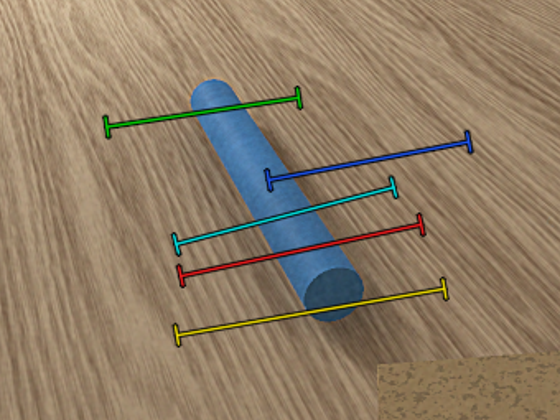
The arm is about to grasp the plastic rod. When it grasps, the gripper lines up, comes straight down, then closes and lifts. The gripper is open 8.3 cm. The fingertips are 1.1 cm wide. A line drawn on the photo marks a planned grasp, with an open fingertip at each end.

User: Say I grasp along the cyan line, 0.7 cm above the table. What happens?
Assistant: It's held firmly, and lifts cleanly.
